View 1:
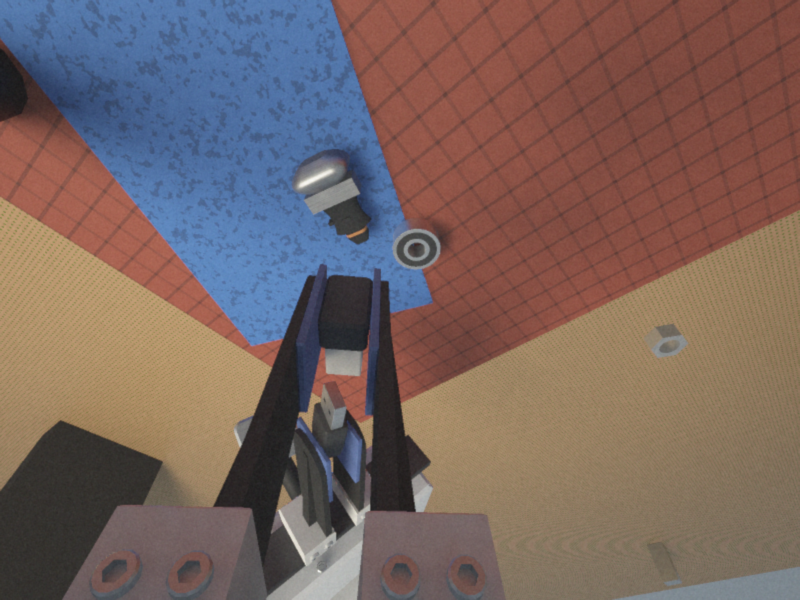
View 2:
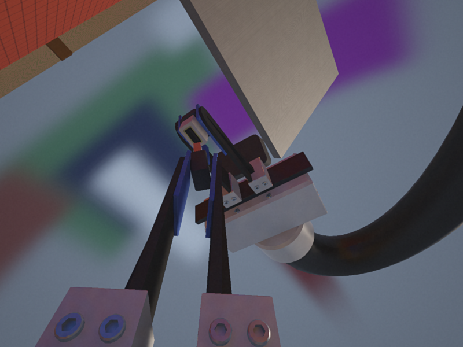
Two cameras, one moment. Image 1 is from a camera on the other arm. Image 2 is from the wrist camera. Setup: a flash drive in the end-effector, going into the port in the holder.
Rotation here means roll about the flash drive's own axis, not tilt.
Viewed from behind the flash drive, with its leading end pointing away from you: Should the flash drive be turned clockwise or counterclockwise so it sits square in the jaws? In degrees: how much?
13° clockwise
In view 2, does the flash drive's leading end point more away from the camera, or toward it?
away
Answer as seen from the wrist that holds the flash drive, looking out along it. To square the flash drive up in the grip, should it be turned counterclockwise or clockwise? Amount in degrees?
13° clockwise
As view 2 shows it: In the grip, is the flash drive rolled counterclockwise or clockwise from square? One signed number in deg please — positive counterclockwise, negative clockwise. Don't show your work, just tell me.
13
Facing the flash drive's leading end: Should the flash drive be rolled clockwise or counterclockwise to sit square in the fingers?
counterclockwise
